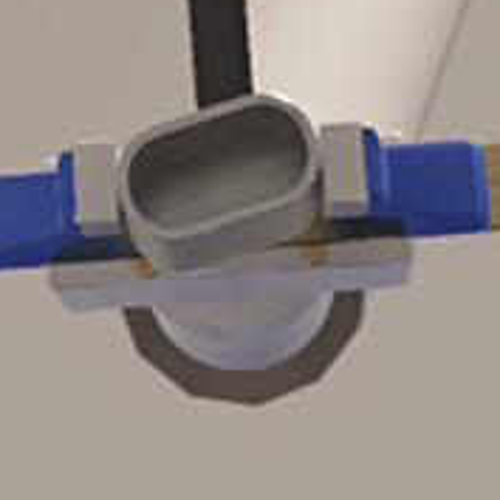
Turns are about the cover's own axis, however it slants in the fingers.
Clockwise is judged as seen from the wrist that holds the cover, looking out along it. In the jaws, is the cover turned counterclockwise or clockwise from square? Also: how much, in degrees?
14.0° clockwise
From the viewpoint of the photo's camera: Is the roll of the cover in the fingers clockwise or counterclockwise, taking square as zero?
Counterclockwise
